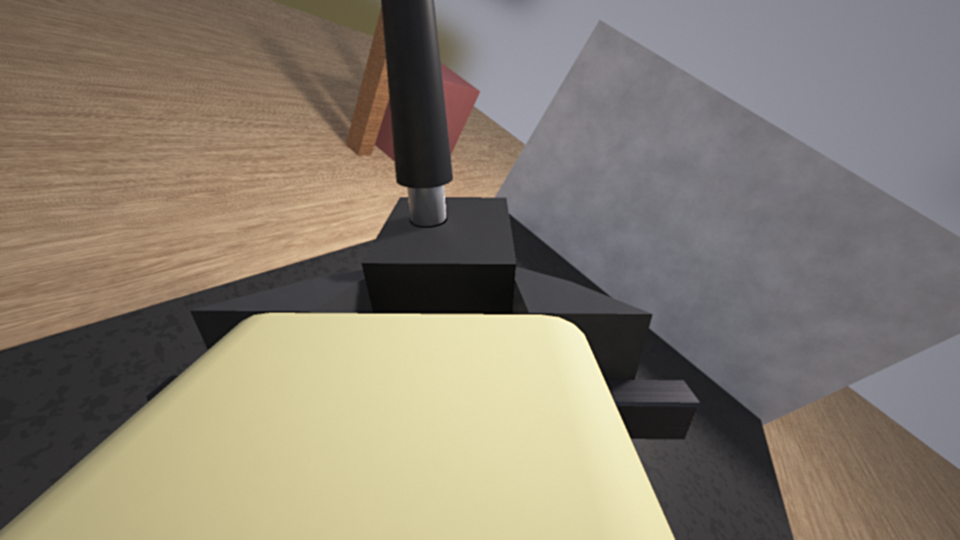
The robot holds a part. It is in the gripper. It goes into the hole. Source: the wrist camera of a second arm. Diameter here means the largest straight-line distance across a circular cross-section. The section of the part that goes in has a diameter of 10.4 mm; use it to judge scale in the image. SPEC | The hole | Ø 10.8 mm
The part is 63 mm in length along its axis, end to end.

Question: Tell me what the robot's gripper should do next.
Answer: It's lined up and straight, so push it straight in.
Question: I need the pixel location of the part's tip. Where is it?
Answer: (428, 218)
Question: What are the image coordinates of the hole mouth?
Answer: (428, 219)
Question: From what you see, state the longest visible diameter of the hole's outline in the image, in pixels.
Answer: 37 px
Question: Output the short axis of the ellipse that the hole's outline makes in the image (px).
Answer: 15 px
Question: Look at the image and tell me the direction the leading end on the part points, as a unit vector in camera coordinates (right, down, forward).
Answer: [0.00, 0.83, 0.55]
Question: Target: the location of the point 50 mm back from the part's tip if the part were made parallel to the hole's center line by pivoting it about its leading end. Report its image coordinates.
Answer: (408, 3)
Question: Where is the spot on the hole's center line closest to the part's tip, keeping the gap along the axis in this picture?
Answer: (428, 219)
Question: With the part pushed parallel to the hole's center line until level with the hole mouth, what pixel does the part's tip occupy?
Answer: (428, 219)
